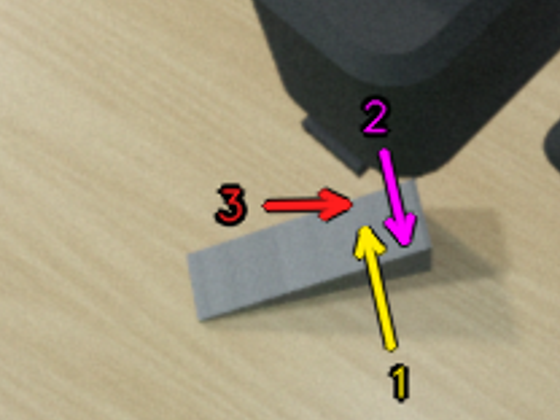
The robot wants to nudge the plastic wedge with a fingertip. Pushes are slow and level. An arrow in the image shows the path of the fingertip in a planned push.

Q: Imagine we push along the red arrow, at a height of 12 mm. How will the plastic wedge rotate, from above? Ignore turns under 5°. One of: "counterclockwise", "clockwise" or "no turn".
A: no turn
